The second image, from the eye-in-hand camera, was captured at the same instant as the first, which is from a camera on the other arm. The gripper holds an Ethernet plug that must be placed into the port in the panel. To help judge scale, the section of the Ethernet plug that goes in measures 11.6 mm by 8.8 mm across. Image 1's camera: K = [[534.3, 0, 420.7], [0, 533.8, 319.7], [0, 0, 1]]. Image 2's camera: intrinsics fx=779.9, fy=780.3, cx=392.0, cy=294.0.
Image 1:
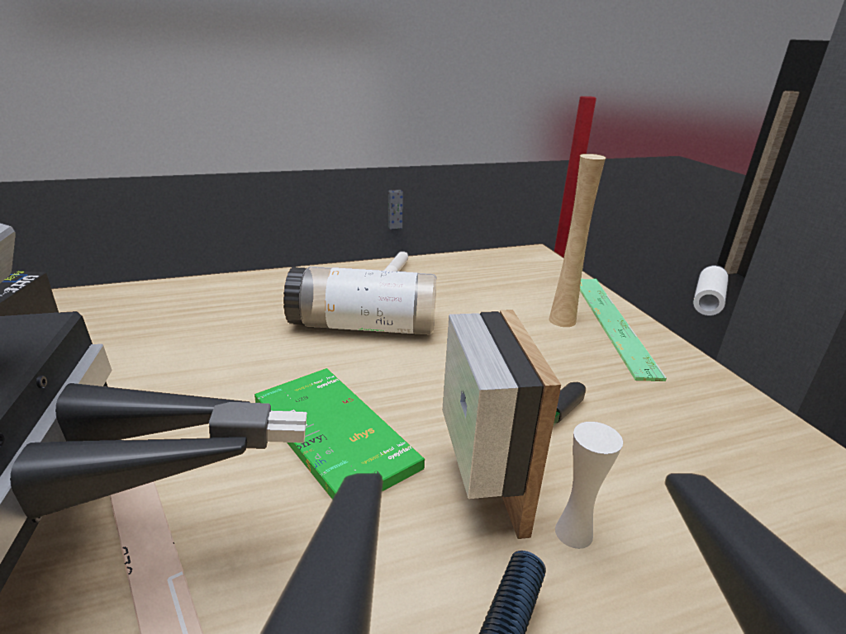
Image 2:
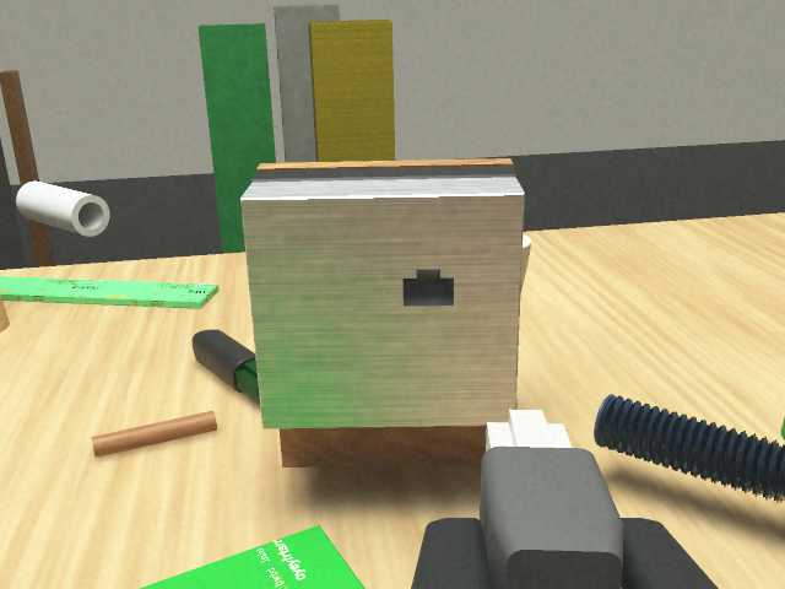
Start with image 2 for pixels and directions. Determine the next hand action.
Swing the Ethernet plug's back end 6° further from the camera, pivoting on its tip. Shift the Ethernet plug 12.8 mm to the left and 0.6 mm further from the camera. Then slide it straight in.
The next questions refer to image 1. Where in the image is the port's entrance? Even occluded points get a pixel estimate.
[463, 403]
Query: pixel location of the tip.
[305, 427]
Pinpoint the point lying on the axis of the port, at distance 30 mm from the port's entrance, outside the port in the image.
[398, 407]
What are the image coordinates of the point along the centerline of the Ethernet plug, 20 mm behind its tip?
[256, 425]
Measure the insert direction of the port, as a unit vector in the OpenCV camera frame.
[0.99, -0.04, 0.15]
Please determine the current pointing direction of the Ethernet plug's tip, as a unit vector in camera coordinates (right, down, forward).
[0.98, 0.07, 0.17]
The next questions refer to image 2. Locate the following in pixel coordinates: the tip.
[523, 442]
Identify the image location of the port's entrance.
[428, 292]
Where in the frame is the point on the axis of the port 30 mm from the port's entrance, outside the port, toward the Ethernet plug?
[432, 345]
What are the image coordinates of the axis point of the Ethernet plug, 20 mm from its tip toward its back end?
[541, 511]
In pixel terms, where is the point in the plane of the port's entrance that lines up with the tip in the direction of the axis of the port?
[481, 280]
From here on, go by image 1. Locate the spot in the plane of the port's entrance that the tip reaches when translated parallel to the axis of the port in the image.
[470, 416]
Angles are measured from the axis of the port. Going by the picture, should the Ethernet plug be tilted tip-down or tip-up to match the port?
tip-up
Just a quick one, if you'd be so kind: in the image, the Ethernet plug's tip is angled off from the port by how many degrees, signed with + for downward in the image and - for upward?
+6°
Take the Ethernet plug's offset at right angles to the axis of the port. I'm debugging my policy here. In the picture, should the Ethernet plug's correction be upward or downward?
Upward
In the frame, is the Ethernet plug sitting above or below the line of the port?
Below
